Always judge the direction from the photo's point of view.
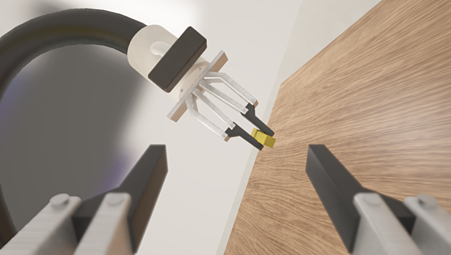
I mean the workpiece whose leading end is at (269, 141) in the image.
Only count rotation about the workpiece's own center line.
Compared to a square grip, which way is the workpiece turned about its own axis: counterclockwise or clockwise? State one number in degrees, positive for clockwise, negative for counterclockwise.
-18.2
